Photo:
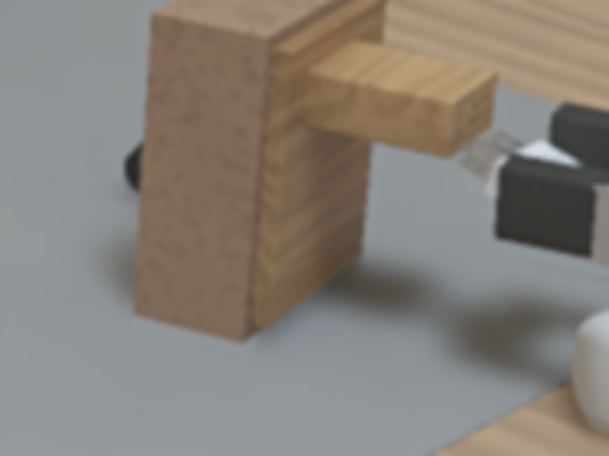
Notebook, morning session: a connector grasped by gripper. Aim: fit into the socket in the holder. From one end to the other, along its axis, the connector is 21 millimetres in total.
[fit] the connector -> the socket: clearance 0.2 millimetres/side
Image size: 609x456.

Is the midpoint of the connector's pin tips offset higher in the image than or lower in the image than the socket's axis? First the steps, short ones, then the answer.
Tip at (478, 145), socket at (473, 115)
Gap along the axis ≈ 1.5 mm
Pushed straight in, it lands at (470, 143)
Its miss has a component of 28.7 px toward the bottom of the picture
Scale that way ≈ 5.87 px/mm
Offset = 28.7 / 5.87 = 4.9 mm
Final answer: Lower
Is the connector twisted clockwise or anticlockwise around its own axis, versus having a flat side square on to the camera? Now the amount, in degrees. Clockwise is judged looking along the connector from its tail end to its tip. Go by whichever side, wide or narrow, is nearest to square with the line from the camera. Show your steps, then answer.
Across its tip, its midline runs from (475, 153) to (482, 137)
Square to the camera, that would run from (473, 153) to (483, 137)
So it's rolled about 26° anticlockwise
Final answer: Anticlockwise, 26°
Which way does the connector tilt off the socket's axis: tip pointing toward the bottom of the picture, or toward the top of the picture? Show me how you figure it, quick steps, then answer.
Tip at (478, 145)
10 mm back along its center line: (526, 174)
If it were straight, that would be at (533, 158)
The difference has a component of 17.9 px toward the bottom of the picture
At about 5.9 px/mm, that's 17.9 / 5.9 = 3.0 mm
Its tail end leans asin(3.0 / 10) = 17° that way, so its tip points toward the top of the picture
Final answer: Up
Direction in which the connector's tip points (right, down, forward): [-0.79, -0.53, 0.32]
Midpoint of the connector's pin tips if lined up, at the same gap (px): (481, 116)
